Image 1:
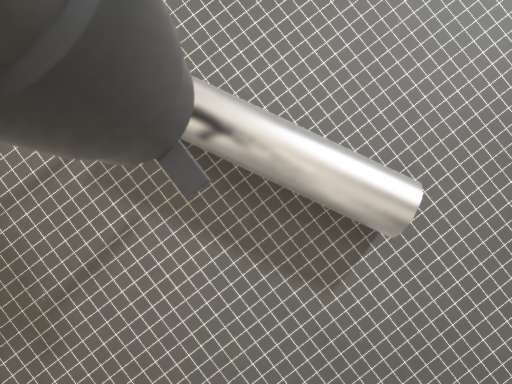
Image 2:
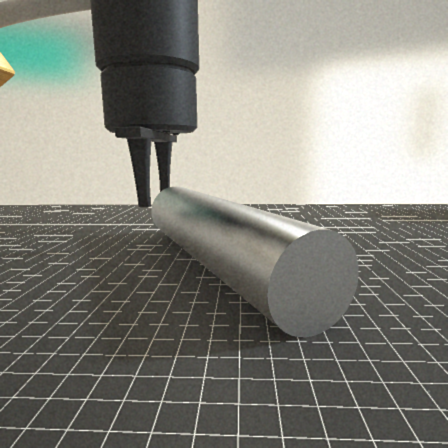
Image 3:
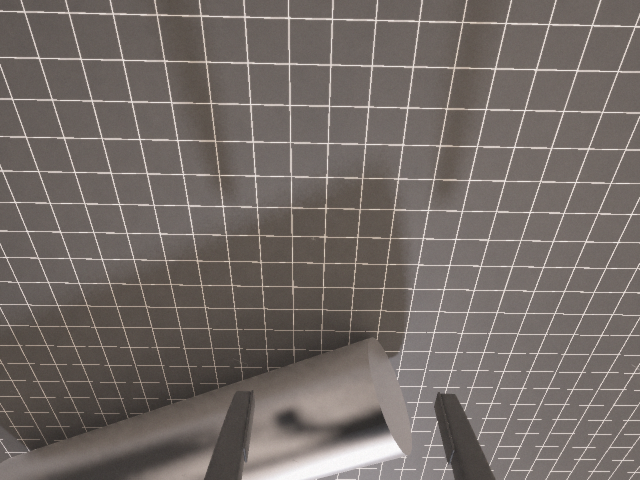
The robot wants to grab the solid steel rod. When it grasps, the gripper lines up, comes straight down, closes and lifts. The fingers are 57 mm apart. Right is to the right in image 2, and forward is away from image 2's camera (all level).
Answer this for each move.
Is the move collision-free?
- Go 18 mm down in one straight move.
Yes
